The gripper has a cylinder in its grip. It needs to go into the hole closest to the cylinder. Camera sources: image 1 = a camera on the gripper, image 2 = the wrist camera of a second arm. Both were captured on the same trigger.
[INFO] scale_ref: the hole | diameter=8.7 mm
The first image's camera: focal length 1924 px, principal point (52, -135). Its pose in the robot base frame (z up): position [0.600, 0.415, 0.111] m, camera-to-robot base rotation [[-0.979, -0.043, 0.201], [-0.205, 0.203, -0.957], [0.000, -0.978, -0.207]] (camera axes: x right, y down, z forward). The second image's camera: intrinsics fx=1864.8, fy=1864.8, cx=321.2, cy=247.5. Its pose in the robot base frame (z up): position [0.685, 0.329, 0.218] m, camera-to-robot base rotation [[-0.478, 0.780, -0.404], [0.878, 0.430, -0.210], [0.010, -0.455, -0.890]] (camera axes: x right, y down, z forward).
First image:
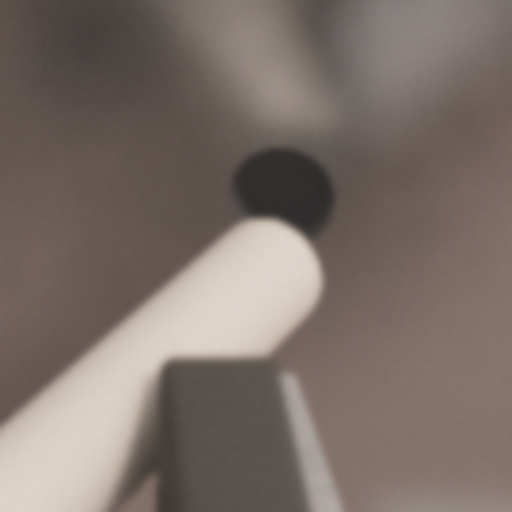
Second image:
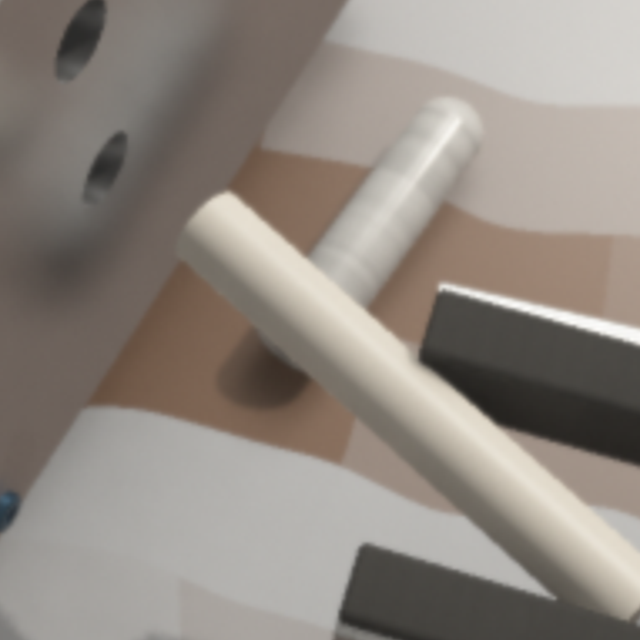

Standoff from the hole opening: 12 mm
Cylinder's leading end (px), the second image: (205, 225)
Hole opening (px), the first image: (282, 197)
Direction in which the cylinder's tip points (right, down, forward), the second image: [-0.71, -0.62, 0.33]
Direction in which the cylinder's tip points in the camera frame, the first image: [0.47, -0.17, 0.87]
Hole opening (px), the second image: (105, 169)
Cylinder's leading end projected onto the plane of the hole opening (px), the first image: (282, 214)
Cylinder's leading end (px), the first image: (267, 272)
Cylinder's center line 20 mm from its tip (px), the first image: (157, 377)
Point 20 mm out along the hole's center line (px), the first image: (256, 299)
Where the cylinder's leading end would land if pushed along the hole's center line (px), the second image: (107, 176)
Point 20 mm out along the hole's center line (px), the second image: (276, 253)
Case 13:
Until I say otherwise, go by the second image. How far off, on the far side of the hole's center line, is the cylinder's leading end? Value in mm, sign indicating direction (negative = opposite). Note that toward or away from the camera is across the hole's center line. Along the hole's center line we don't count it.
1
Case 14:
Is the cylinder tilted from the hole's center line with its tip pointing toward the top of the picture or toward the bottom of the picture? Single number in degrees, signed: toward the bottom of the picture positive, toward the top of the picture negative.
-14
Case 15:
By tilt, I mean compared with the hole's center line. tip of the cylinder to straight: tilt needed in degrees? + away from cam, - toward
-7°
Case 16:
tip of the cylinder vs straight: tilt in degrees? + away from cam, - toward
+7°
